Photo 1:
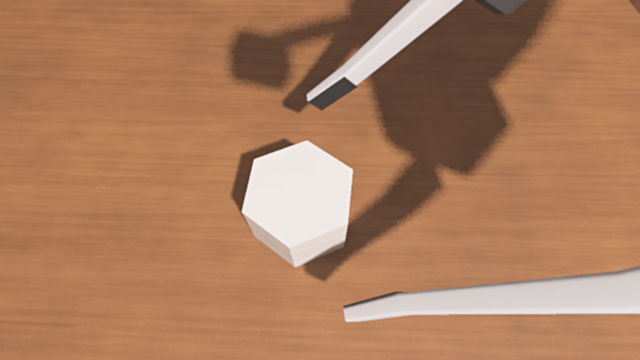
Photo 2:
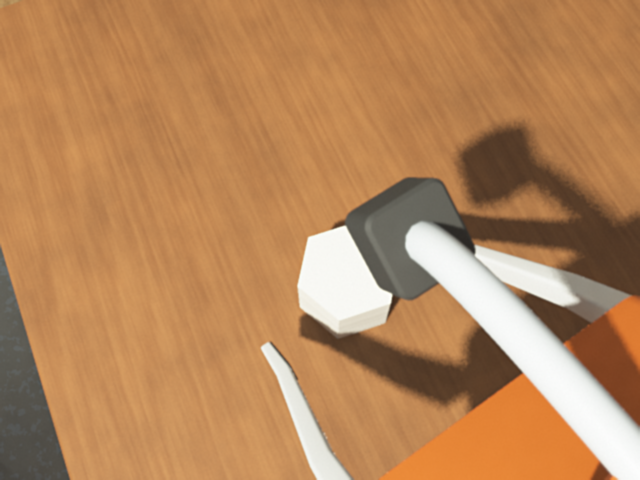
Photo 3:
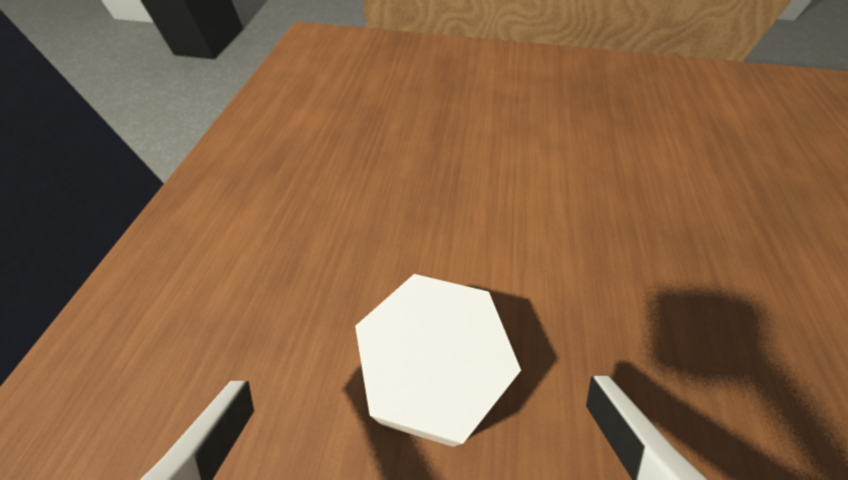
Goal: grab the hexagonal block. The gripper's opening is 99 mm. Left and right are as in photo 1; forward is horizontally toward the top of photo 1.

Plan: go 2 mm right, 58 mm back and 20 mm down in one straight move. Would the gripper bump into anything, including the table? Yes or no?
Yes
